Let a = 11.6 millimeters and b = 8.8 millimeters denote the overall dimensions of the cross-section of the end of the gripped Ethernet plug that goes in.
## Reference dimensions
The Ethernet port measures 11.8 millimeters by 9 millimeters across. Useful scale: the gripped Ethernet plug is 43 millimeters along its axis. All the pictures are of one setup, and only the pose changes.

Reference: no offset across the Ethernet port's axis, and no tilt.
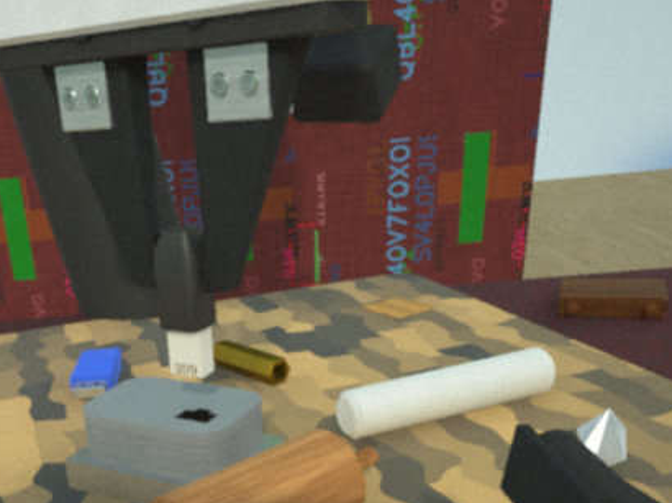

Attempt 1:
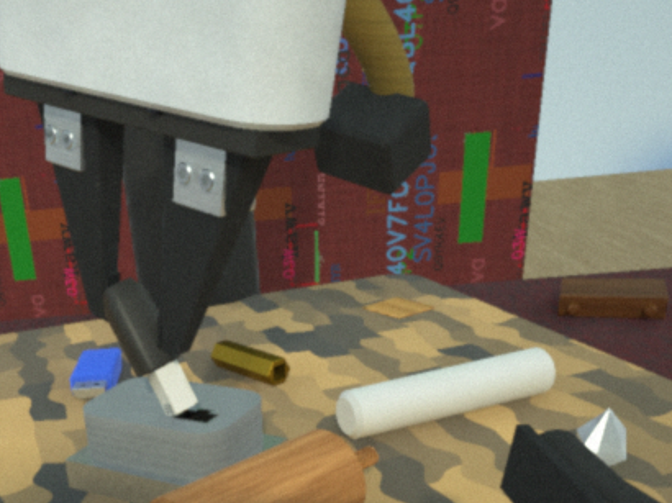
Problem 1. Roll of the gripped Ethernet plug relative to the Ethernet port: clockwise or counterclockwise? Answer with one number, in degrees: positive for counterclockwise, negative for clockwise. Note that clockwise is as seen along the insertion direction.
-35

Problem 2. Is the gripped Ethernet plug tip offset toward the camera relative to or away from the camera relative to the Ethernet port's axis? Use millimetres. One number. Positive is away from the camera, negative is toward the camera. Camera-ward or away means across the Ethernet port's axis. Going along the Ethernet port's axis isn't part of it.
-1.9

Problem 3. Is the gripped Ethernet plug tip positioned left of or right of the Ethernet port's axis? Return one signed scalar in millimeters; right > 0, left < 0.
-4.5

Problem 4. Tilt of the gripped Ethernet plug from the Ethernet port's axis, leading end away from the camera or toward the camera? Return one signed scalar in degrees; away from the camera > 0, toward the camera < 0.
-18
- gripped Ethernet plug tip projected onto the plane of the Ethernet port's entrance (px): x=182, y=419

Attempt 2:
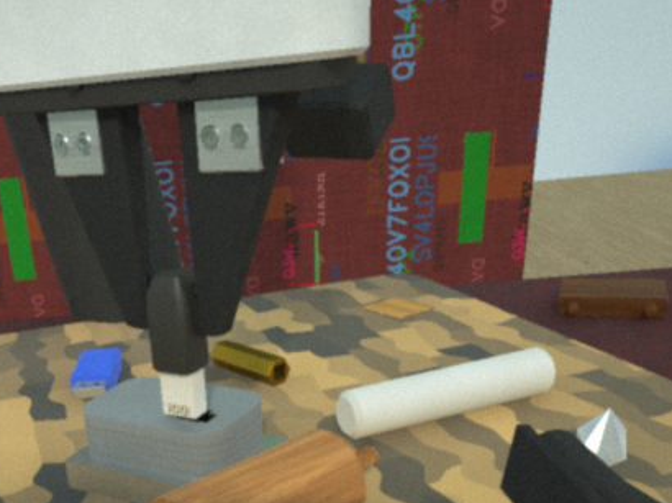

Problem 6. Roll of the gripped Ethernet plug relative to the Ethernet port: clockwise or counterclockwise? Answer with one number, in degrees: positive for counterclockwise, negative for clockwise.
0

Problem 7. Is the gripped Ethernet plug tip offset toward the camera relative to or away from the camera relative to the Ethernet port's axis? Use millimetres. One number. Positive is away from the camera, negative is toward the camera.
-4.7

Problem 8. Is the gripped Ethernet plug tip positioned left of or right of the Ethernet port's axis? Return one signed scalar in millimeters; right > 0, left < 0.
-3.3

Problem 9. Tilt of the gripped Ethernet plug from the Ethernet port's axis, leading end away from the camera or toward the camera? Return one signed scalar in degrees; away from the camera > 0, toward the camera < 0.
0
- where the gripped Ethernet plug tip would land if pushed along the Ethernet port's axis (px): x=186, y=423

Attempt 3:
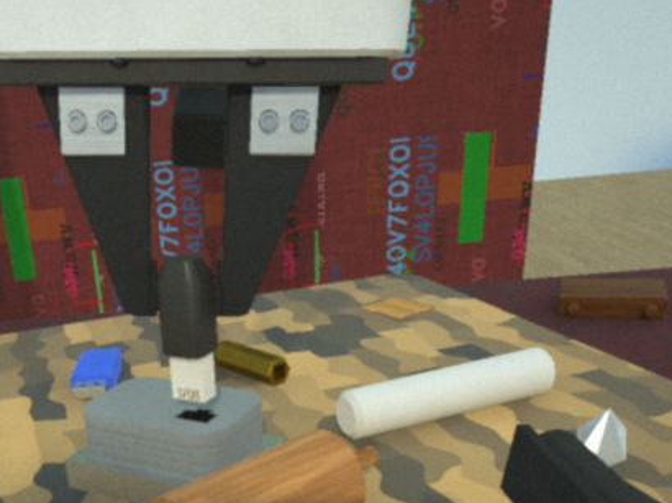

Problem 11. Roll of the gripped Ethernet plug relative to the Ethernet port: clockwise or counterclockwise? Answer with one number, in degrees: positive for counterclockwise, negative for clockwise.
0

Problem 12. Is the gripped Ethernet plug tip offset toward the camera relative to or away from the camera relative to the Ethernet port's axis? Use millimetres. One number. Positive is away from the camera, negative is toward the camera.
0.0

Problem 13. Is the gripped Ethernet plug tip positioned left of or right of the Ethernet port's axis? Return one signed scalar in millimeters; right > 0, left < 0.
0.0

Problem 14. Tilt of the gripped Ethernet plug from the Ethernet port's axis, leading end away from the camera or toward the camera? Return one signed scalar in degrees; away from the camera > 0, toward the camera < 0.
0
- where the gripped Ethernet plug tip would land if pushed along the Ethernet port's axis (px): x=196, y=416

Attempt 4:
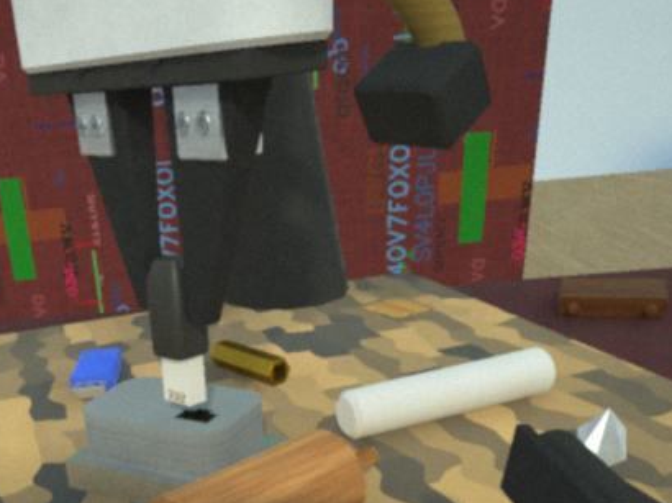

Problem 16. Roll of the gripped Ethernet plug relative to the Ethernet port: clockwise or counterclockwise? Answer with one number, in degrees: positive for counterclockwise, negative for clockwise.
-15

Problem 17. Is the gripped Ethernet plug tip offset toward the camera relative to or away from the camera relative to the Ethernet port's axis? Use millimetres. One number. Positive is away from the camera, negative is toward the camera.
-4.2

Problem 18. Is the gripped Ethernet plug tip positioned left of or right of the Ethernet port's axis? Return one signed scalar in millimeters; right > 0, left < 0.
-2.9

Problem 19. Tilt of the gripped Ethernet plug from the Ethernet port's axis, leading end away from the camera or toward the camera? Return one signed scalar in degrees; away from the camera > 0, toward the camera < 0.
-3
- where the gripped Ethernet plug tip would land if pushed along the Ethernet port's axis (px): x=187, y=422
